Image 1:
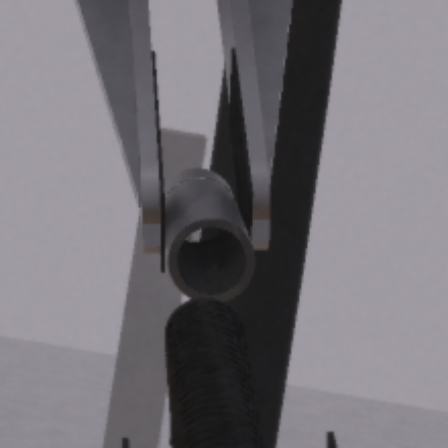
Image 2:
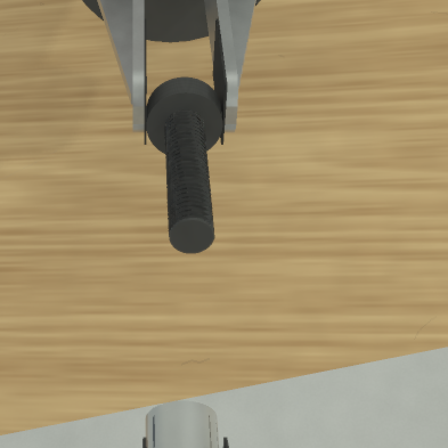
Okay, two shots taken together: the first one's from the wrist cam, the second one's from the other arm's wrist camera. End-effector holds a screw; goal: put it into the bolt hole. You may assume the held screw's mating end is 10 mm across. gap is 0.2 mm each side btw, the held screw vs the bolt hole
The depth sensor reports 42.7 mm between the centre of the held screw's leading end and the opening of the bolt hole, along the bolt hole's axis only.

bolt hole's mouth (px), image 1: (211, 261)
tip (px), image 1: (204, 331)
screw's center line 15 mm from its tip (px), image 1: (211, 390)
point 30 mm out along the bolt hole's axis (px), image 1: (226, 316)
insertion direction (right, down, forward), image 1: [-0.02, -0.17, 0.99]
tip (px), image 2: (191, 237)
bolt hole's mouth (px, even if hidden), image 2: (181, 419)
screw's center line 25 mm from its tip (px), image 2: (187, 169)
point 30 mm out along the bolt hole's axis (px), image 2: (176, 289)
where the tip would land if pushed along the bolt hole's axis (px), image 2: (201, 414)
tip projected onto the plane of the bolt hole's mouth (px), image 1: (187, 250)

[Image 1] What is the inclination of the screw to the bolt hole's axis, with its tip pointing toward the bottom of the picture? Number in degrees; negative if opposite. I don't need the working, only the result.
-10

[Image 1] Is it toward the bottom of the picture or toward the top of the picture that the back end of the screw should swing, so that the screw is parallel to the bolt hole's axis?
up

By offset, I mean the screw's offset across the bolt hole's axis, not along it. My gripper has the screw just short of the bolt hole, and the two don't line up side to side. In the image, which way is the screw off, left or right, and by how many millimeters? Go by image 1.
Left, 3.7 mm

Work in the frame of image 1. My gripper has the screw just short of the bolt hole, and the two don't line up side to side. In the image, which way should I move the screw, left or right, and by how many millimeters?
Right, 3.7 mm

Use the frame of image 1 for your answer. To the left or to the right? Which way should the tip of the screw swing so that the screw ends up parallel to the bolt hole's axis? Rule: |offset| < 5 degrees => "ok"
ok

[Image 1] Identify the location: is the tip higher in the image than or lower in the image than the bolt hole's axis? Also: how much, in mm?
higher, 1.7 mm

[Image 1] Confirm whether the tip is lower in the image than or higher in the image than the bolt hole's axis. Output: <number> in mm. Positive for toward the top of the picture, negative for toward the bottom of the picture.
1.7
